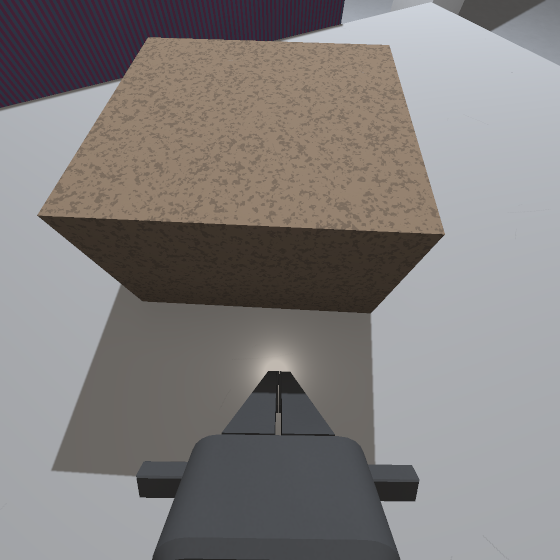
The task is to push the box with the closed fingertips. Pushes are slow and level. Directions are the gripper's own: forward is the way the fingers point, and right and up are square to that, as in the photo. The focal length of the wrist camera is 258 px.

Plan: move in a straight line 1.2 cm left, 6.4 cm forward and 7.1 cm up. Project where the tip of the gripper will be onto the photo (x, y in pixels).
(264, 238)

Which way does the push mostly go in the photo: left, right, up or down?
up

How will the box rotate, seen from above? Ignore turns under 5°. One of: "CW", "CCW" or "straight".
straight

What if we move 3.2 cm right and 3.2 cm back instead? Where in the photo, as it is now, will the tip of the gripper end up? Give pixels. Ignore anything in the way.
(348, 417)

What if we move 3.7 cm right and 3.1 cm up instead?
(348, 325)
